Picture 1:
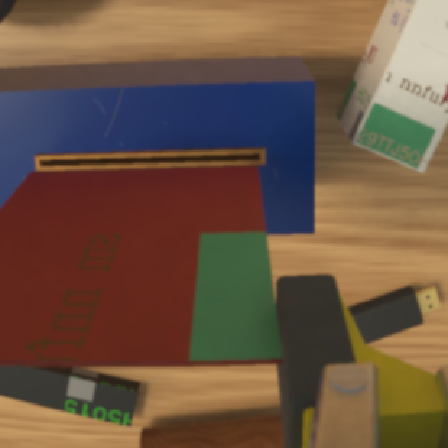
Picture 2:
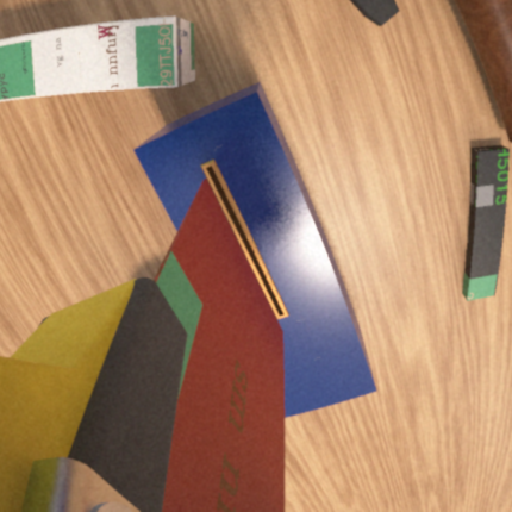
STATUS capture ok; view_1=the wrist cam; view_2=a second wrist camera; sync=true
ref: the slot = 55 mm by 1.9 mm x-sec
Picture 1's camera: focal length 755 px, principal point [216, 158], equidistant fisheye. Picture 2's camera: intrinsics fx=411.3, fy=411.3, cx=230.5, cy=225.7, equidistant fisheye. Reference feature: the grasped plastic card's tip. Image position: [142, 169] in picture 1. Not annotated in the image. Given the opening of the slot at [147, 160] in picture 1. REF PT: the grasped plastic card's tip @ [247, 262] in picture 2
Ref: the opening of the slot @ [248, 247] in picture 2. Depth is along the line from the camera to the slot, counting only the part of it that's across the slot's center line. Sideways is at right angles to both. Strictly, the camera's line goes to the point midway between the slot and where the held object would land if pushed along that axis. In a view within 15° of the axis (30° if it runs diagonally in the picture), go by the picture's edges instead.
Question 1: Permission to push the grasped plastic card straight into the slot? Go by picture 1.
Yes. It's lined up and straight, so slide it straight in.
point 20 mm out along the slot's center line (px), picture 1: [138, 185]
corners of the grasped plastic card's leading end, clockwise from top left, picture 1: [36, 171], [251, 164], [251, 168], [36, 174]
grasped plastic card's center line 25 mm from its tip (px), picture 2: [241, 313]
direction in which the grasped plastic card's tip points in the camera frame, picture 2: [0.09, -0.40, 0.91]
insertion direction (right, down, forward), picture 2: [0.09, -0.41, 0.91]
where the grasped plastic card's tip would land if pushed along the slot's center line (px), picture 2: [248, 248]
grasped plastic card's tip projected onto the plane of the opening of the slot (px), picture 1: [146, 159]
